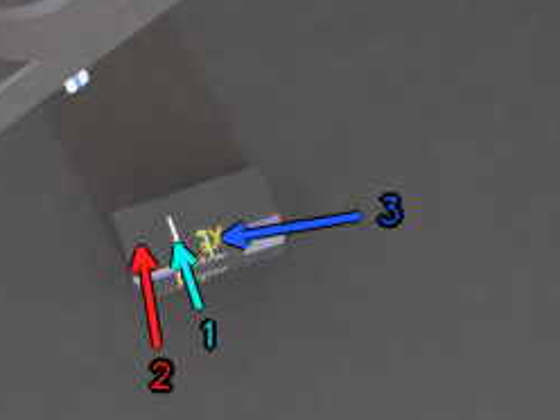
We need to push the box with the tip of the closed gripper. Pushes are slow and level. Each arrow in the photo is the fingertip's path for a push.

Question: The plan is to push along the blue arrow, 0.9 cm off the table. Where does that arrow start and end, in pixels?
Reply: From (358, 216) to (225, 238)

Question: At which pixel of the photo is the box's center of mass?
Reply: (200, 234)

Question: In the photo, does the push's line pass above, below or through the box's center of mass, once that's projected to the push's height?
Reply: Through it

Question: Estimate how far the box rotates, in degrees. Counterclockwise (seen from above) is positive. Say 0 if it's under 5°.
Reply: 0
